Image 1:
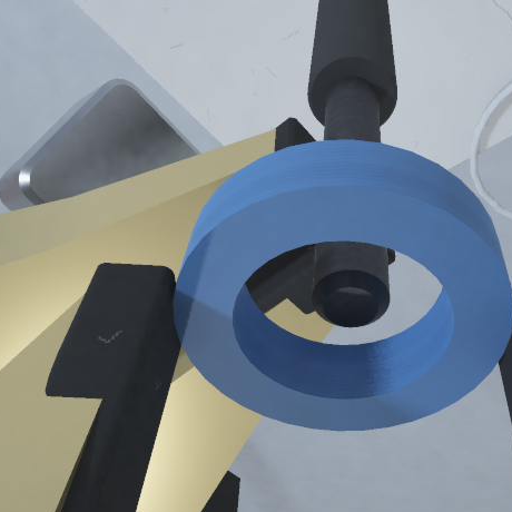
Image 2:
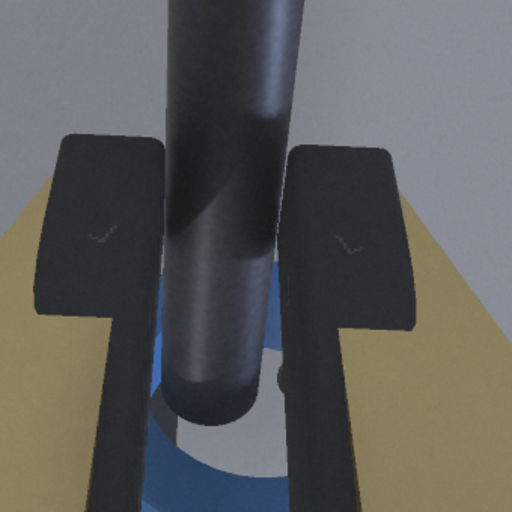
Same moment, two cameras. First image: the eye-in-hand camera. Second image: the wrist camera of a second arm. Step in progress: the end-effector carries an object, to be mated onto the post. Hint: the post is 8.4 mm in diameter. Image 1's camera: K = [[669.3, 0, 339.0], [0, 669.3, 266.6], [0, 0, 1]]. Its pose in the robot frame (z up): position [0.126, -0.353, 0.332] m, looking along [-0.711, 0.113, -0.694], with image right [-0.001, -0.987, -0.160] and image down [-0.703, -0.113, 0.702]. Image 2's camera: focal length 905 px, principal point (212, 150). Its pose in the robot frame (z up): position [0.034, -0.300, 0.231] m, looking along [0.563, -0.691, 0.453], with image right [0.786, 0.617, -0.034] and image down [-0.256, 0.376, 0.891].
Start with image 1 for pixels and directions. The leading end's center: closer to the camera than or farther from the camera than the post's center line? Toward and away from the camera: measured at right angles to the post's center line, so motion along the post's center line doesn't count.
closer
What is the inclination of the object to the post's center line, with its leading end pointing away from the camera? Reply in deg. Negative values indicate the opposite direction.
0
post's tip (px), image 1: (350, 307)
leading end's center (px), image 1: (344, 275)
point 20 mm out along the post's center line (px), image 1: (349, 474)
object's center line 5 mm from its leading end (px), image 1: (343, 309)
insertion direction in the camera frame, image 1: [0.02, -0.64, 0.77]
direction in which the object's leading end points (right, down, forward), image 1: [0.02, -0.64, 0.77]
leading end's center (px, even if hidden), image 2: (256, 376)
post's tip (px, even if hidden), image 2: (208, 394)
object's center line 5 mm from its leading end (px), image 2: (252, 411)
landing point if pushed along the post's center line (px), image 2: (257, 374)
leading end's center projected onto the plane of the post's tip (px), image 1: (344, 272)
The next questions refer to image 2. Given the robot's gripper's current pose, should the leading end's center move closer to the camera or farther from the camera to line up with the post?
closer
